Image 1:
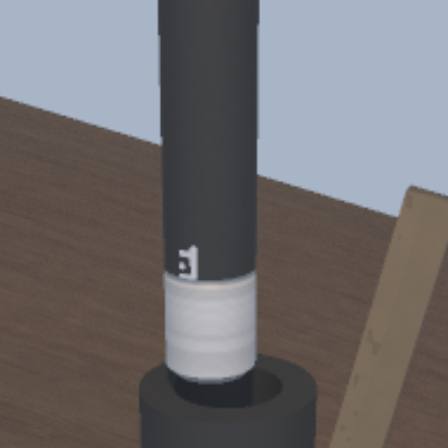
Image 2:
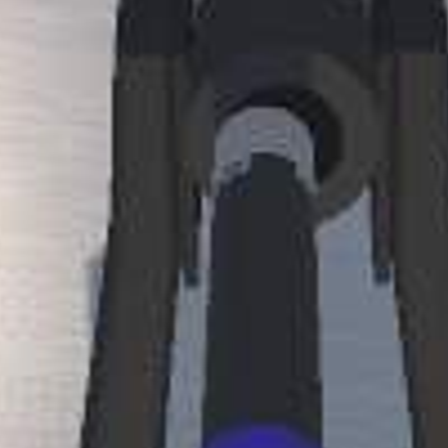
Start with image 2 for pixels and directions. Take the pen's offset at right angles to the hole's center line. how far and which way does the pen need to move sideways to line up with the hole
2 mm right
